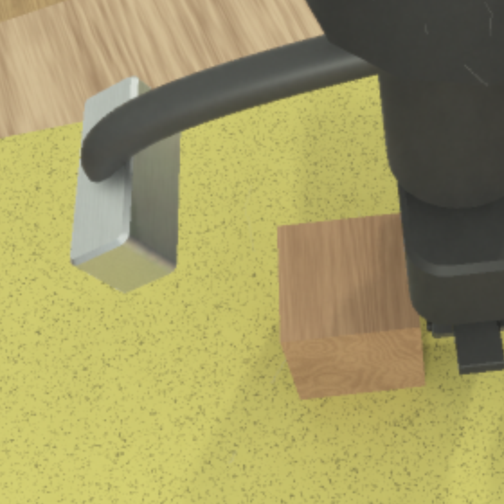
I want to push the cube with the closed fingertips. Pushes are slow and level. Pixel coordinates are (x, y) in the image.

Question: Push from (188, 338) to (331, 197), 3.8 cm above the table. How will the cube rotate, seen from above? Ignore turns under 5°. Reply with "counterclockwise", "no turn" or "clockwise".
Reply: clockwise
